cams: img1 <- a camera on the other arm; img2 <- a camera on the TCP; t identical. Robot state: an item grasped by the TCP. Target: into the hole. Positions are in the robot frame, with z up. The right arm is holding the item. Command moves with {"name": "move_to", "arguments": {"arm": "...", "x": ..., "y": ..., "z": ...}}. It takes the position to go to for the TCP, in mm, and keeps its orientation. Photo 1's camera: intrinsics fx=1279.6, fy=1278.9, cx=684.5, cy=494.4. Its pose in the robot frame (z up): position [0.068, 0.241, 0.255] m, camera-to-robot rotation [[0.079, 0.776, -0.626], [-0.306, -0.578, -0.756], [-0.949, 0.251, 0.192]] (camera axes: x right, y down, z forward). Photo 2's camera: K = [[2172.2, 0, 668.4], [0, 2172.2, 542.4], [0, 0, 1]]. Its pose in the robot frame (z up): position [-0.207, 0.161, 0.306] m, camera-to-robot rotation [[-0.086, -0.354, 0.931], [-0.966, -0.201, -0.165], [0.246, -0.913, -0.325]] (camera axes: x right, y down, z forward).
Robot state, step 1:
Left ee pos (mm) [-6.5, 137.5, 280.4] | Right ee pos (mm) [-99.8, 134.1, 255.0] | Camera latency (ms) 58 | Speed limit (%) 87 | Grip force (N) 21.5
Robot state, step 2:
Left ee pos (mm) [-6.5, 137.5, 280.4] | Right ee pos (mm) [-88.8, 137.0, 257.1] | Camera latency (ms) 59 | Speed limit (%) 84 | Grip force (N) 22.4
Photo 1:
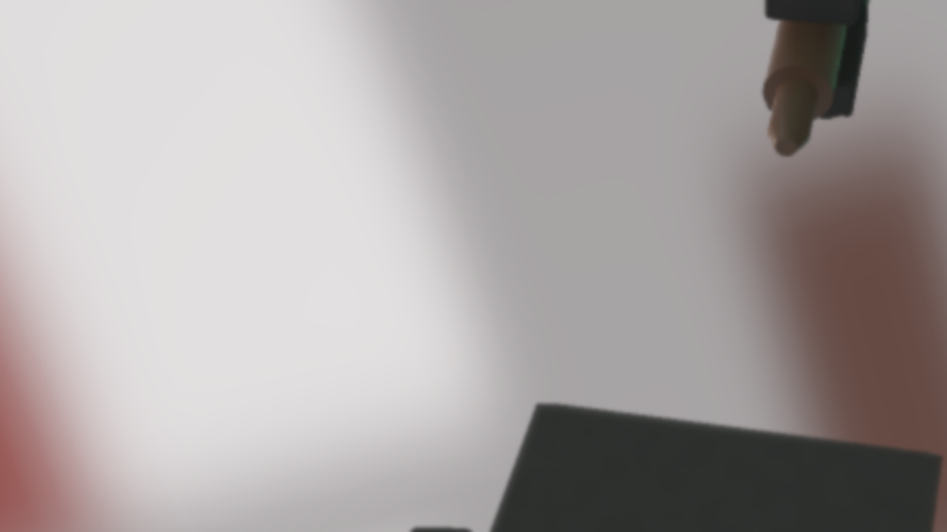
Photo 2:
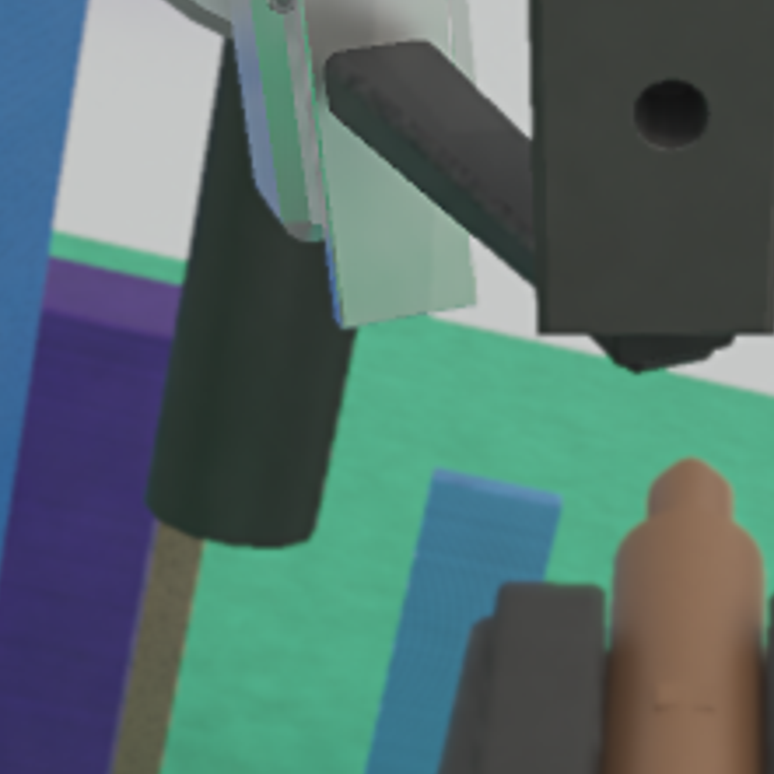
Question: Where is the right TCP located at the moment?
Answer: [-88.8, 137.0, 257.1]
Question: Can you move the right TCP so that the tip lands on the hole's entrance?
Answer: {"name": "move_to", "arguments": {"arm": "right", "x": -36.1, "y": 137.5, "z": 272.2}}
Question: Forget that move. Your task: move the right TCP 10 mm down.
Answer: {"name": "move_to", "arguments": {"arm": "right", "x": -88.8, "y": 137.0, "z": 247.1}}
